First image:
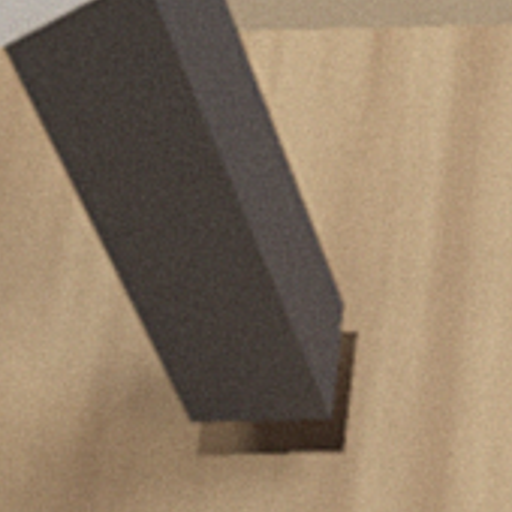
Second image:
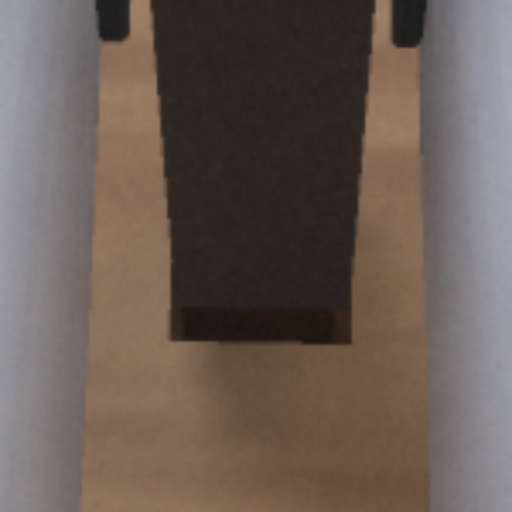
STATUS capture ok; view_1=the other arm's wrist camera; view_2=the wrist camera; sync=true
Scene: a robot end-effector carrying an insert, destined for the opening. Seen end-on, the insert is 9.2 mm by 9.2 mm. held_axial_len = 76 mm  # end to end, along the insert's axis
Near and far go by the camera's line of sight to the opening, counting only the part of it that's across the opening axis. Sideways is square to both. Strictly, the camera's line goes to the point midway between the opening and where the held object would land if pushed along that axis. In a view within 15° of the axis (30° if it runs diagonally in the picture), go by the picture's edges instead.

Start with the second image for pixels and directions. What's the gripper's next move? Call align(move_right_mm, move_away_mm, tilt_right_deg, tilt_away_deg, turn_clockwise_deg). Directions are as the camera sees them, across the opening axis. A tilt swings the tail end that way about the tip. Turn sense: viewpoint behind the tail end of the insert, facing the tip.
align(-0.1, -0.2, 1, 1, 0)

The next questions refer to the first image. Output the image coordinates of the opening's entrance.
[278, 392]

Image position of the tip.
[268, 363]

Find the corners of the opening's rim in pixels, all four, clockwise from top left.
[213, 334], [358, 330], [344, 452], [195, 456]

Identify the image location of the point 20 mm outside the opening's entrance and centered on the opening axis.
[199, 206]

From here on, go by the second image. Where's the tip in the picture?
[263, 220]

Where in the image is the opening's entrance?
[261, 250]

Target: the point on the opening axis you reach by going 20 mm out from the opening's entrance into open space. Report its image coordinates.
[265, 91]

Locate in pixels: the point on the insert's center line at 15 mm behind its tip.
[263, 105]

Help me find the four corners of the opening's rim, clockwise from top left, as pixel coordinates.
[175, 160], [348, 163], [352, 344], [168, 341]

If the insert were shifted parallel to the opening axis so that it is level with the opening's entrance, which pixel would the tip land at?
[262, 246]

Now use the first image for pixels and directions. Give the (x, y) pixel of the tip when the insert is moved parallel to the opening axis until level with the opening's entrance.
[281, 393]
